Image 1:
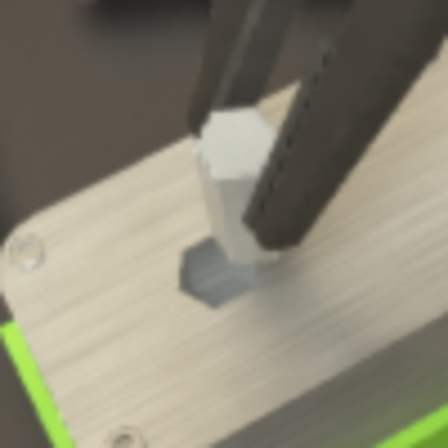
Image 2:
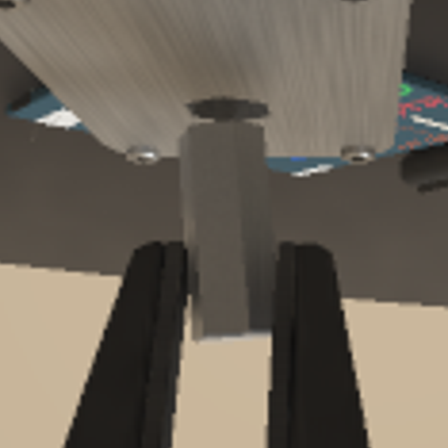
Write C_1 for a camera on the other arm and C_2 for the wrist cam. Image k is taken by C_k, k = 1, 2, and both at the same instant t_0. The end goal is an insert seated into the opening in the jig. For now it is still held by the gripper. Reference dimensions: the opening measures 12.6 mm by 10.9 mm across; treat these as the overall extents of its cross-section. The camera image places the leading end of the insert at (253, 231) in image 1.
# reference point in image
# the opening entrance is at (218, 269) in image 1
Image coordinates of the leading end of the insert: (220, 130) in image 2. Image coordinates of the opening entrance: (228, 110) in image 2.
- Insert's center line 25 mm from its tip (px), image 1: (237, 147)
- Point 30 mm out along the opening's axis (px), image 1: (185, 153)
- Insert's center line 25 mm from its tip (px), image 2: (235, 325)
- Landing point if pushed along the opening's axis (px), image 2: (221, 96)
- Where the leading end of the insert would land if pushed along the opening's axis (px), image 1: (257, 247)

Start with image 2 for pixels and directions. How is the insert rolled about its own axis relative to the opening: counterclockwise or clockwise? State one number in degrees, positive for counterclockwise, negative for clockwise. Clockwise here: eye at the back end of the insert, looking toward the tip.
-23

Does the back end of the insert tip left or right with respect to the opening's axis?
Right

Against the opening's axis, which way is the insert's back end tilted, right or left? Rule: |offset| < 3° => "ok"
Right

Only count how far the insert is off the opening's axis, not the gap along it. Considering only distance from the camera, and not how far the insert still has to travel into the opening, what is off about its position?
It is too close to the camera
